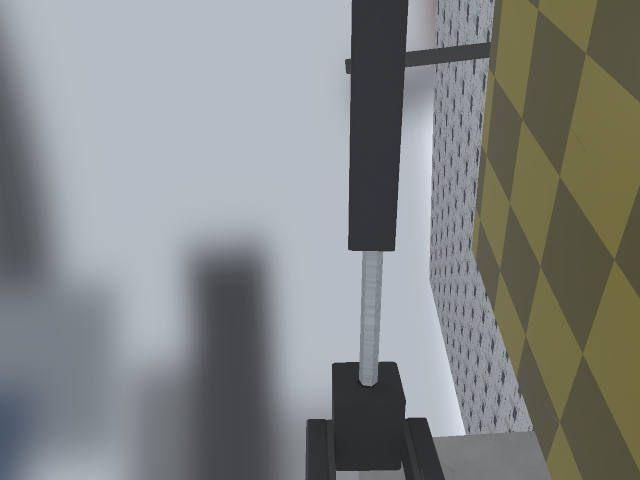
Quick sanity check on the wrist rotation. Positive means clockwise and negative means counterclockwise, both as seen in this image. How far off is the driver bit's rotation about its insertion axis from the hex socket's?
13.3°
